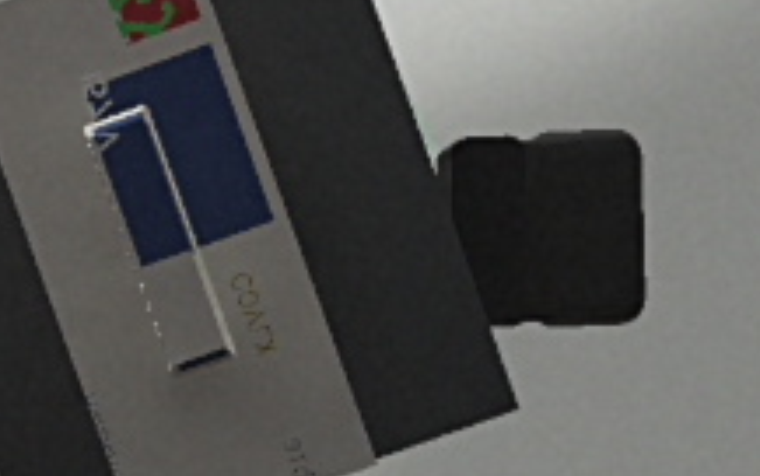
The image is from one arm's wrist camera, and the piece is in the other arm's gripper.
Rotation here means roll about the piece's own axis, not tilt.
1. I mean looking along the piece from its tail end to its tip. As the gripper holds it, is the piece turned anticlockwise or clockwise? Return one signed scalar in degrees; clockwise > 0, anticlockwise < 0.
+18
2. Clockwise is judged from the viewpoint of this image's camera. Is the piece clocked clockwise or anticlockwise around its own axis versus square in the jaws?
anticlockwise
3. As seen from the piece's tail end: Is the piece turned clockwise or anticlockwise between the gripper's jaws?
clockwise
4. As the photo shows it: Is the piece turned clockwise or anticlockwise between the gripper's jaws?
anticlockwise
